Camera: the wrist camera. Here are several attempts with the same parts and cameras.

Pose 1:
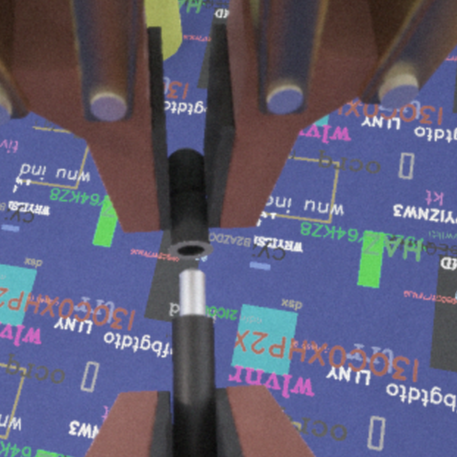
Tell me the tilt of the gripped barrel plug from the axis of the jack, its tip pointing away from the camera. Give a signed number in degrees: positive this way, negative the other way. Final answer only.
0

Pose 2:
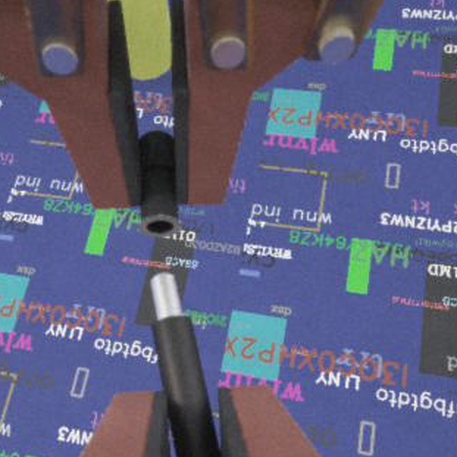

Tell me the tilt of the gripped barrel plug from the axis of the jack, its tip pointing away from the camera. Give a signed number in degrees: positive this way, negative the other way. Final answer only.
0

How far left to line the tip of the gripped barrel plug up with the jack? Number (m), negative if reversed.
-0.0001

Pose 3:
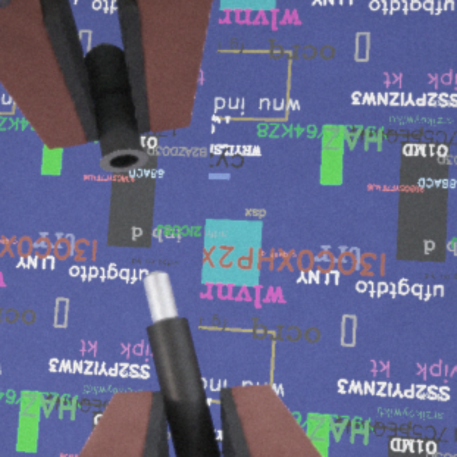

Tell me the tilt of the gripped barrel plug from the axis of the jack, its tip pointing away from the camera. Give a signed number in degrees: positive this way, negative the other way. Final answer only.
+5

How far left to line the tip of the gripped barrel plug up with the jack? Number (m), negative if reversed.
+0.0021
